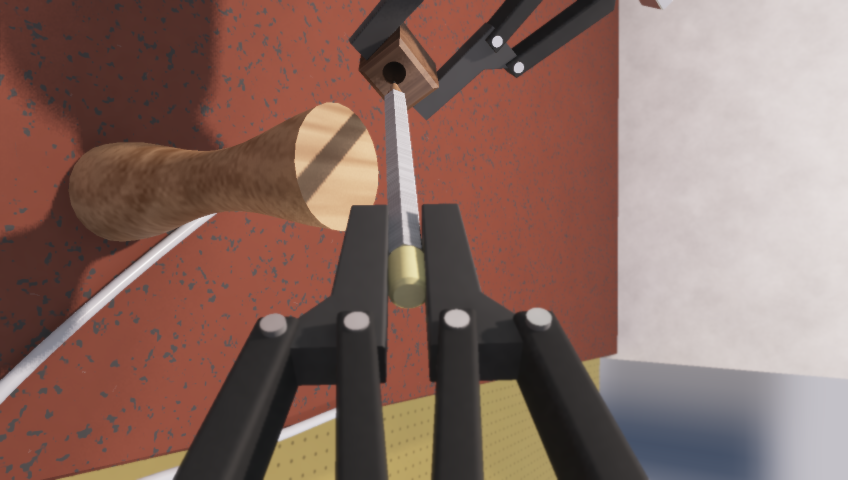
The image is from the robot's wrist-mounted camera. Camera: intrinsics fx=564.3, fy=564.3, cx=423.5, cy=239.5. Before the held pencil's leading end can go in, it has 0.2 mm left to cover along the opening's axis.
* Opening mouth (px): (394, 73)
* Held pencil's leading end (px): (393, 82)
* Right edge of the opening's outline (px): (406, 73)
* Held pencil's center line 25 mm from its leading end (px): (395, 105)
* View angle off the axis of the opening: 20.5°
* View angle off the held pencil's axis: 19.2°
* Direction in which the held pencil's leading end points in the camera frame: [-0.07, -0.57, 0.82]
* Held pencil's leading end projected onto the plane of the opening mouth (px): (393, 81)
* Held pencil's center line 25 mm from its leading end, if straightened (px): (393, 107)

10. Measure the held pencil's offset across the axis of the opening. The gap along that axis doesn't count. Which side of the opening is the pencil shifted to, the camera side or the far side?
The far side, 3.6 mm.

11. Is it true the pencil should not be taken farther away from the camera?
Yes

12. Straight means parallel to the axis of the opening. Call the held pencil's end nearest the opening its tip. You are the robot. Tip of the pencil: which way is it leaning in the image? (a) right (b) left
b

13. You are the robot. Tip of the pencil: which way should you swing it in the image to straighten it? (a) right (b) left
a

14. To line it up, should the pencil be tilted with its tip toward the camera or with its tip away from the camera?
Tilt it 2.1° with its tip toward the camera.

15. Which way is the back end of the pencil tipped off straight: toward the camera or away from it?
The back end is tipped toward the camera.
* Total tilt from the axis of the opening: 2.7°
